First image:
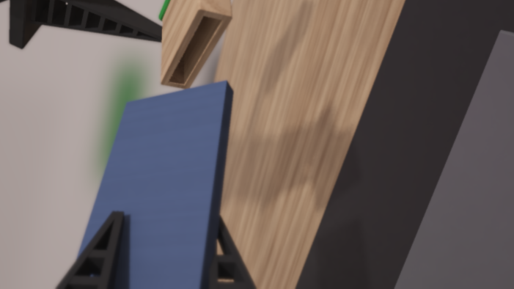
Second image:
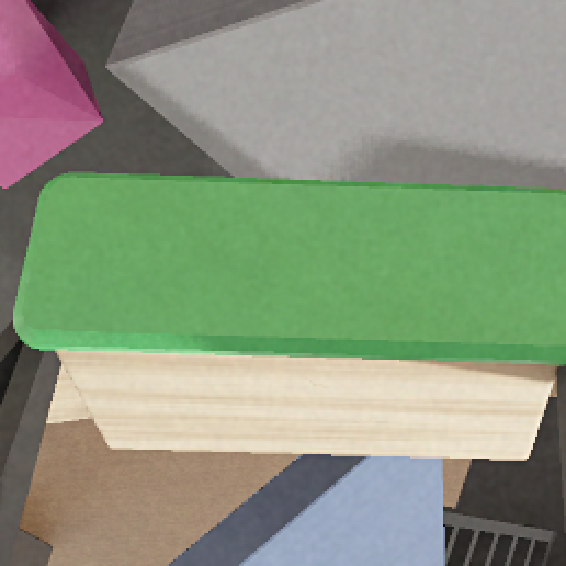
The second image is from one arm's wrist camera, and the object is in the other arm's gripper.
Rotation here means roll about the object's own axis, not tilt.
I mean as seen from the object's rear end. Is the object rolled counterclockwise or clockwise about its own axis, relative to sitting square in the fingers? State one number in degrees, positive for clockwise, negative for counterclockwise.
-28
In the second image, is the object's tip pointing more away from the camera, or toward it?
toward
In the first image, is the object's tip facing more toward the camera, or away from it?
away
